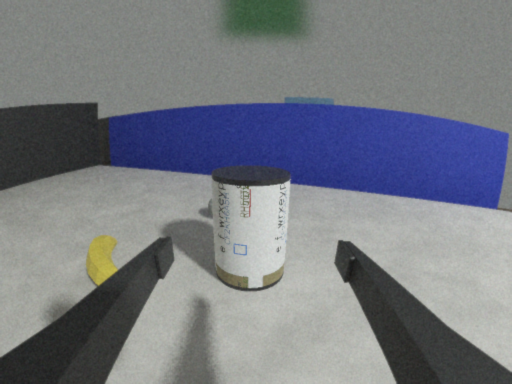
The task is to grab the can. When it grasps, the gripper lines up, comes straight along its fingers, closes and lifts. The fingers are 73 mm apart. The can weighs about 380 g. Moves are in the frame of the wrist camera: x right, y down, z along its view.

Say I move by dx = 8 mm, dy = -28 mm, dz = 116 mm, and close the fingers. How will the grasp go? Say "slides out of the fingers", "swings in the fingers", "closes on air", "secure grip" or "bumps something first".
bumps something first
